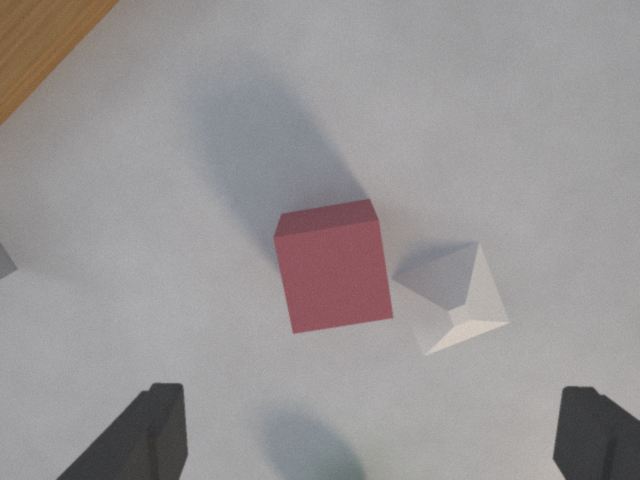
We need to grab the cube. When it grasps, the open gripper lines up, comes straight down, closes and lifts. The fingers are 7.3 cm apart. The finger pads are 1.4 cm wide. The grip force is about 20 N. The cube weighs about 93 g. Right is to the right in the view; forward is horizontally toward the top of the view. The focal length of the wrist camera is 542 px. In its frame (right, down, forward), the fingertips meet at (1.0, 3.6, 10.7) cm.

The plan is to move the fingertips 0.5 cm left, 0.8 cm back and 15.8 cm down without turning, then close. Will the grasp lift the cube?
Yes

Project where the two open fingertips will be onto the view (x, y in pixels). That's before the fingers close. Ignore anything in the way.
(255, 240) and (407, 241)

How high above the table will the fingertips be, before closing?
2.5 cm

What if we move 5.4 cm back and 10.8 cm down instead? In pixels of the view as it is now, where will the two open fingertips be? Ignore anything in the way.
(258, 378) and (433, 380)

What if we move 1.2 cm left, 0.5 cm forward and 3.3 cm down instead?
(168, 326) and (456, 328)

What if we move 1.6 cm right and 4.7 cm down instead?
(283, 321) and (543, 323)

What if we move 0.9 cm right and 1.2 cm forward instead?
(227, 365) and (609, 368)
